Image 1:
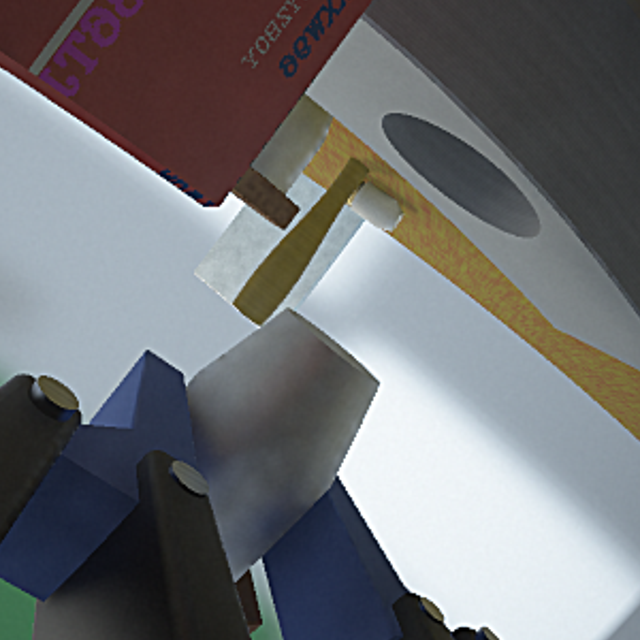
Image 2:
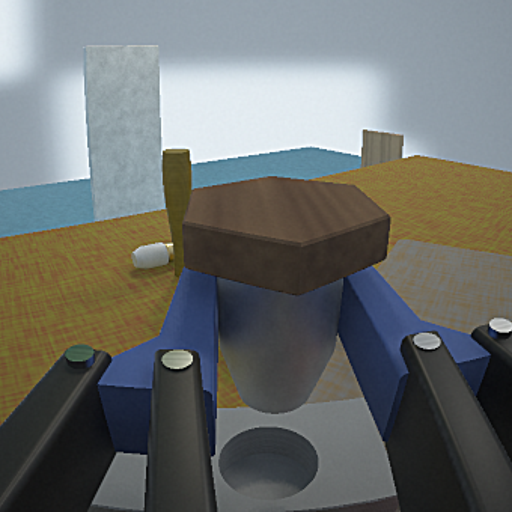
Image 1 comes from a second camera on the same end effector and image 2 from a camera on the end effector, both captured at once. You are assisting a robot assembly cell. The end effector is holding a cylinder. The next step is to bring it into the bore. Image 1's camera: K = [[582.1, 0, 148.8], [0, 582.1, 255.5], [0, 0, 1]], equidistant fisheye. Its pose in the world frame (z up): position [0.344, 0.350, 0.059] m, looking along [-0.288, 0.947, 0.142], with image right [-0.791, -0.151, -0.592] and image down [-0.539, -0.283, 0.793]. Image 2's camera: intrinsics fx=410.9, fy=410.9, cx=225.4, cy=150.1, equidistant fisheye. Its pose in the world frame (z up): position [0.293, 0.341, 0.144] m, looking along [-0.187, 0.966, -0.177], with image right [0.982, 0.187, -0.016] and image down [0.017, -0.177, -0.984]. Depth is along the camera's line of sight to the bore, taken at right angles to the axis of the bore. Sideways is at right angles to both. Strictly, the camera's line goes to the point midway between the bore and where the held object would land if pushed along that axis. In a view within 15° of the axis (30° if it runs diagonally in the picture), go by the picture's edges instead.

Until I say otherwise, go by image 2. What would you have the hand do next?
It's lined up and straight, so slide it straight in.
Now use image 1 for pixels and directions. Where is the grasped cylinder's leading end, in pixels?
(334, 345)
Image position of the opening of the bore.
(459, 177)
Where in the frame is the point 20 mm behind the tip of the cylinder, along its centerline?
(253, 441)
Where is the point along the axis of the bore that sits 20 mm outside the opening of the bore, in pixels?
(387, 280)
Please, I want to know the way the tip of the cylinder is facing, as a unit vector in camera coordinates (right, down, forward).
[0.59, -0.79, -0.14]
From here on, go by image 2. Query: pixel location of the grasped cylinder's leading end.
(274, 388)
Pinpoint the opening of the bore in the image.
(268, 460)
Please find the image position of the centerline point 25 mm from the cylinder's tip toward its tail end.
(278, 312)
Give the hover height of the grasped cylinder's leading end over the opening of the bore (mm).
32.9 mm
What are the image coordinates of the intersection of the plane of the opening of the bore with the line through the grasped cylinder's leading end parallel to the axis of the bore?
(269, 460)
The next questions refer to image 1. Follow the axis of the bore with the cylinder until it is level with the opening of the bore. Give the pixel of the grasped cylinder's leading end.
(458, 176)
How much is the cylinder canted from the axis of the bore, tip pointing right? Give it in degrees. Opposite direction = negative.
0
